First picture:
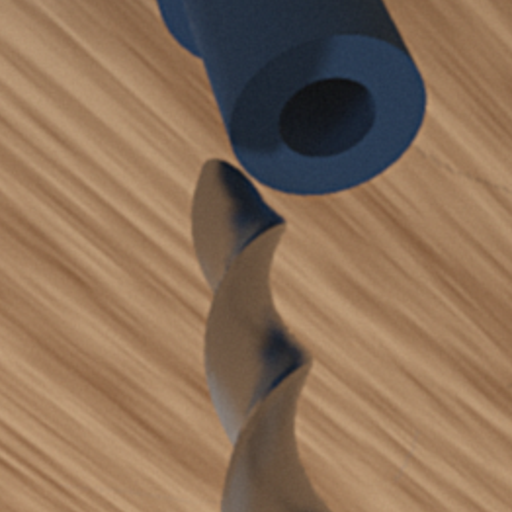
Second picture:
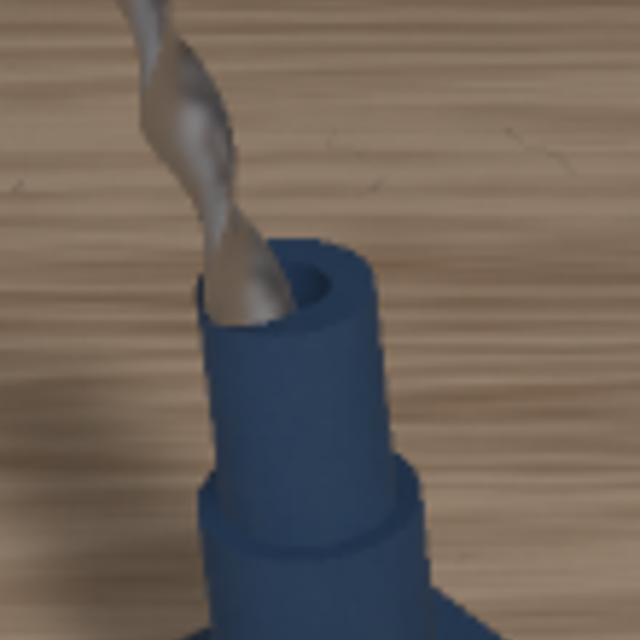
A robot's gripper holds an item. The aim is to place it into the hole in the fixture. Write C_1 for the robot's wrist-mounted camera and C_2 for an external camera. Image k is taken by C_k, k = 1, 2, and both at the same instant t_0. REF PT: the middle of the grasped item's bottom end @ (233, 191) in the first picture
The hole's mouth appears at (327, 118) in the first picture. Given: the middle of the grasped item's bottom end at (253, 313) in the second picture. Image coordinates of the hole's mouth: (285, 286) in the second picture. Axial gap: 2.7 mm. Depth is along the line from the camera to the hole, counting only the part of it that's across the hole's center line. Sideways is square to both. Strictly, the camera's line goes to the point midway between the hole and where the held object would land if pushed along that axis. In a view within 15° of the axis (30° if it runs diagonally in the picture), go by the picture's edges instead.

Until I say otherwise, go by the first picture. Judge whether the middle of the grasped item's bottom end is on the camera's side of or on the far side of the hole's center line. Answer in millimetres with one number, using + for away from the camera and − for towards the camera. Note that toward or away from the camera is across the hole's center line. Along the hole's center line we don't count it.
+1.3
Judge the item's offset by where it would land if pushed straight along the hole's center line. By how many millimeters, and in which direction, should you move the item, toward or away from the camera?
1.3 mm toward the camera
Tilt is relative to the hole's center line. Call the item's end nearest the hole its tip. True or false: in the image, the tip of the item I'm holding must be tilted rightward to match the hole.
False
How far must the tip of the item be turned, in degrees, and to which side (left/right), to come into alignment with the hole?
4 degrees, left
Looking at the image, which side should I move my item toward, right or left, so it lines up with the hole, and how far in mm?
Right, 7.9 mm
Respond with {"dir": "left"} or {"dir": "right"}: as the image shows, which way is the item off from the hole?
{"dir": "left"}
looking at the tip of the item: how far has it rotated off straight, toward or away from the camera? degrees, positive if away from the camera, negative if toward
+10°
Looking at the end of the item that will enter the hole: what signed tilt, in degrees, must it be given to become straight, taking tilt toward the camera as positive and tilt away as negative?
10°
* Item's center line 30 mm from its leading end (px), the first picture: (269, 441)
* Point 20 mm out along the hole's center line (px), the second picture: (261, 71)
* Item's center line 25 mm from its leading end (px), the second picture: (157, 46)
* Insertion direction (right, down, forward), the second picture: [-0.06, 0.77, 0.63]
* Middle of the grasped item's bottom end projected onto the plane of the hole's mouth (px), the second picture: (256, 342)
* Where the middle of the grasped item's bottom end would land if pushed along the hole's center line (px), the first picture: (226, 169)
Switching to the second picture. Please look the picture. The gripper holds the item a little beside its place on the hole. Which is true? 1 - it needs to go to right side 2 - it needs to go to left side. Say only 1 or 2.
1
